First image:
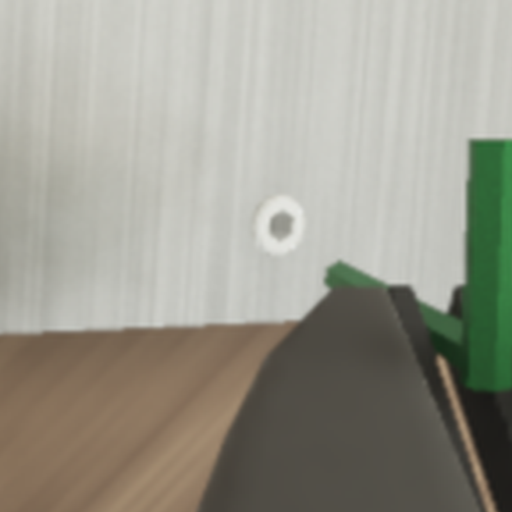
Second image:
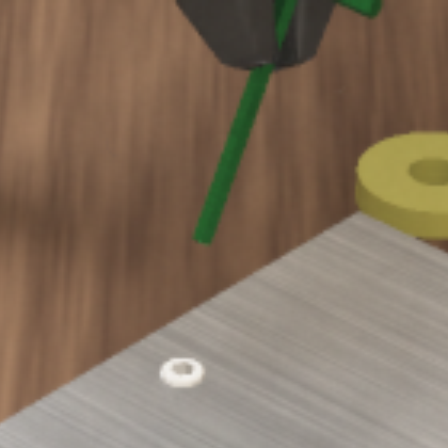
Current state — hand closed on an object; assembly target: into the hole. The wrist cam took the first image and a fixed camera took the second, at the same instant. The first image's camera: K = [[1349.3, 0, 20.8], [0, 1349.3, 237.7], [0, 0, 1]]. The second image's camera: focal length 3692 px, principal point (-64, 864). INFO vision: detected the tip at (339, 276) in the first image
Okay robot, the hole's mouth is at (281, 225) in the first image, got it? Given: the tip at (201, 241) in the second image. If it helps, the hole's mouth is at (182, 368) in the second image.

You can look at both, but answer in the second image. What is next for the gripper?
Tilt the object's back end 17.0° to the left and 19.0° toward the viewer, pivoting on its tip. Twist it 2.5° clockwise, as seen from its back end. Move the object 2.2 mm to the left and 6.9 mm toward the viewer. Then guide it straight in.
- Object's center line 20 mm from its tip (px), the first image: (393, 307)
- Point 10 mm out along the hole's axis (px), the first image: (336, 236)
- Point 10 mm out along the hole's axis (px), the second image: (184, 315)
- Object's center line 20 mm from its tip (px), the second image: (244, 119)
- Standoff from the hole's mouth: 19.2 mm
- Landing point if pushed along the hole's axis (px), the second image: (197, 345)
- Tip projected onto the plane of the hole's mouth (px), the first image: (231, 250)
